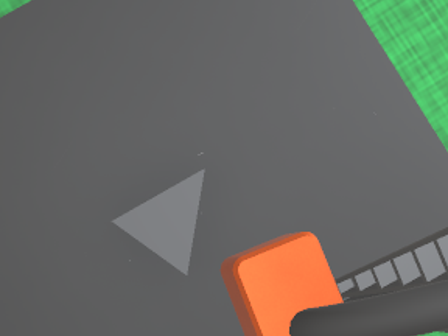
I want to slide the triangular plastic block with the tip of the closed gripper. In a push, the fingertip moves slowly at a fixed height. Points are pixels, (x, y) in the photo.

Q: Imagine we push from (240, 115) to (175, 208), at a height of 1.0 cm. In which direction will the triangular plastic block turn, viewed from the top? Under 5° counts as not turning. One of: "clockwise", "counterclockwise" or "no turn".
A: no turn

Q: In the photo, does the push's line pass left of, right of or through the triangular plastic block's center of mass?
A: Through it

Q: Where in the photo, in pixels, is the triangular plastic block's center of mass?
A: (167, 221)

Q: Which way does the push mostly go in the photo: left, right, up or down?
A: down
